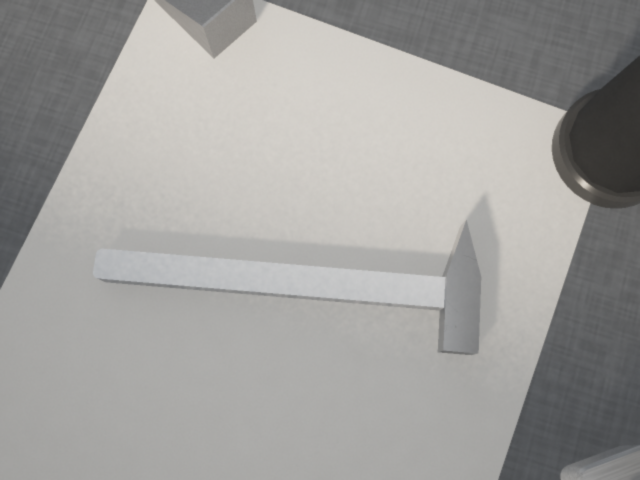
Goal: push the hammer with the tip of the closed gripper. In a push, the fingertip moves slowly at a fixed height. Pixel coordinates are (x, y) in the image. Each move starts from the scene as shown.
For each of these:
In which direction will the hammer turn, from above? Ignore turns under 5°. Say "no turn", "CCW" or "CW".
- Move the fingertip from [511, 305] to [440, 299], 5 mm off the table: no turn
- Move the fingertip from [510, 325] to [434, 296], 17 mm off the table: no turn
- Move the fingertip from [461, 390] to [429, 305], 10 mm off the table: no turn
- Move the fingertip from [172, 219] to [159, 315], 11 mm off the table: CCW
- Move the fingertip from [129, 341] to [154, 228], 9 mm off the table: CW
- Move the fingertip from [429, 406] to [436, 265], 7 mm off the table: CCW
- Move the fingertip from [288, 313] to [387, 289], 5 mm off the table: CW
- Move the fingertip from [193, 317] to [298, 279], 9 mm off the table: CW
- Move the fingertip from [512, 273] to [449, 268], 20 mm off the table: CCW
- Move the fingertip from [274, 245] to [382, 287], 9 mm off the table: CCW
